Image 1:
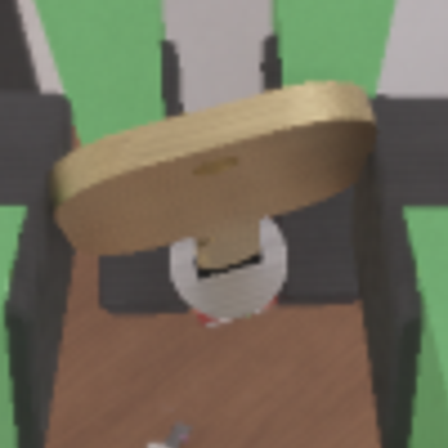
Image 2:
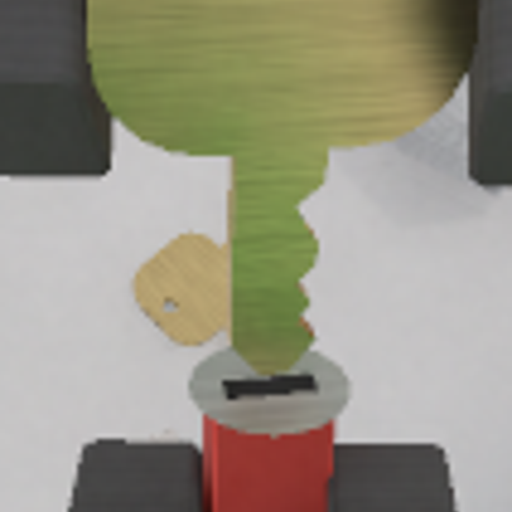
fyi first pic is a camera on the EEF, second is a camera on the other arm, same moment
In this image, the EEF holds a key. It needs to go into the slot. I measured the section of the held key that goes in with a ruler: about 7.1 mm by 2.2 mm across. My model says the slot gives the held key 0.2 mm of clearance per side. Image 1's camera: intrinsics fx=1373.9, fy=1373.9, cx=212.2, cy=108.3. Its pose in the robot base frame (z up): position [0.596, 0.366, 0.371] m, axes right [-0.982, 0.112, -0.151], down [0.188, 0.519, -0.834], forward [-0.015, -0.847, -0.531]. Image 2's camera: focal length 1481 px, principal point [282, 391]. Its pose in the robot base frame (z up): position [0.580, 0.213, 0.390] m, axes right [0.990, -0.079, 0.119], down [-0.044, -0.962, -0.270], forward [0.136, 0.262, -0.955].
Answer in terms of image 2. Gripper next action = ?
It's lined up and straight, so guide it straight in.

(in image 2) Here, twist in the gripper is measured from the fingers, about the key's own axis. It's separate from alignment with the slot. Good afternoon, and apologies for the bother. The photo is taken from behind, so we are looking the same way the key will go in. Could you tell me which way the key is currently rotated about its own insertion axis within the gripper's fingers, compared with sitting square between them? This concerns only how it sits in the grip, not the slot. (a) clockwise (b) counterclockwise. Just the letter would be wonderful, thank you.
b

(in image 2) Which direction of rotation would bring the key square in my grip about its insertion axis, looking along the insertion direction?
Clockwise

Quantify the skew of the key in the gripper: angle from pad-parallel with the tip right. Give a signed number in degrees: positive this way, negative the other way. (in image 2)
-2.4
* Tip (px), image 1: [227, 255]
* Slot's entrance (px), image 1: [228, 259]
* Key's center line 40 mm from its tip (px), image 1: [212, 153]
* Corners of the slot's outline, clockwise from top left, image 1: [192, 257], [258, 239], [264, 262], [198, 280]
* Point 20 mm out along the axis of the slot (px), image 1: [221, 217]
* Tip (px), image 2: [271, 366]
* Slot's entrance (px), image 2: [269, 386]
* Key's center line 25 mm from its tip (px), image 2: [282, 69]
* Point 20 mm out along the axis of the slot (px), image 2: [279, 160]
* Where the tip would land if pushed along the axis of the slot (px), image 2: [270, 387]
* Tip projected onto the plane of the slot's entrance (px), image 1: [227, 259]

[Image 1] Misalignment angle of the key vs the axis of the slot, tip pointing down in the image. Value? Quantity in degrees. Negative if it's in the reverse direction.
-0.1
